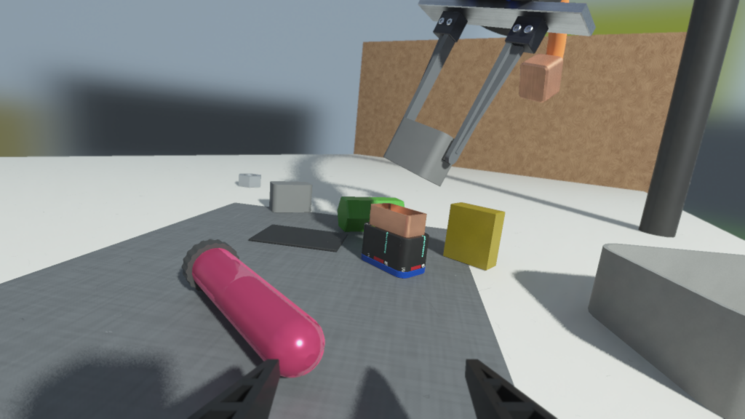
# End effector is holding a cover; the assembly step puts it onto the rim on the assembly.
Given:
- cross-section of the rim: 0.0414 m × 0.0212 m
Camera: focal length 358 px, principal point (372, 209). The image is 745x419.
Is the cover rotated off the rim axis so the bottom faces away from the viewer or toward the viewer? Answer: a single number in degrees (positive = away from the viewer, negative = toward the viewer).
-4
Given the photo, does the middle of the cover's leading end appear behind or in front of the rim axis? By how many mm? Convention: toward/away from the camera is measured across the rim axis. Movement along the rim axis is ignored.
Hard to tell from this view: somewhere between 9.0 mm in front and 7.0 mm behind. A closer look or another angle would help.
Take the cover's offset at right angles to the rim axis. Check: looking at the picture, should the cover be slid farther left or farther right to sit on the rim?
Farther left
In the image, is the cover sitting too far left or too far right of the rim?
Right
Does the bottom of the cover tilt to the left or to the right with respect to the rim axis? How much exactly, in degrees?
21 deg left
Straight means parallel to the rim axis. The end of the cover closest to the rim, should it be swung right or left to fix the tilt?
It should be swung right.
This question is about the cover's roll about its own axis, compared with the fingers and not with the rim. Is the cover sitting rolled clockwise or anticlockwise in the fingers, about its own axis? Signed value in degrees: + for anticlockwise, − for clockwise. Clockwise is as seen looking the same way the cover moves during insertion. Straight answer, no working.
0
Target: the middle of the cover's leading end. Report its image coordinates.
(410, 171)
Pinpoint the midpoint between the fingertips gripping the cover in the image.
(421, 150)
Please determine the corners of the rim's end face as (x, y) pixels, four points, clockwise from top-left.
(369, 204), (388, 202), (428, 214), (409, 216)
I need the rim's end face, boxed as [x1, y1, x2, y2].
[369, 202, 428, 216]
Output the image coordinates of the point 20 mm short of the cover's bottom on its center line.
(424, 146)
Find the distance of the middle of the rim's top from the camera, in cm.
26.8 cm
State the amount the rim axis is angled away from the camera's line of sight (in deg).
79
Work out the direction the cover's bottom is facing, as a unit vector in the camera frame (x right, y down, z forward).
[-0.45, 0.88, 0.16]
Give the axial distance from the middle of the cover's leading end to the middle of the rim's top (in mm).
29.0
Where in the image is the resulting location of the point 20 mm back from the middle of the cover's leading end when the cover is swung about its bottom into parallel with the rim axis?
(414, 143)
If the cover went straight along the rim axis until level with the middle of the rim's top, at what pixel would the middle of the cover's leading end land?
(406, 210)
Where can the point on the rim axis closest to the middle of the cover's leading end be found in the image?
(402, 170)
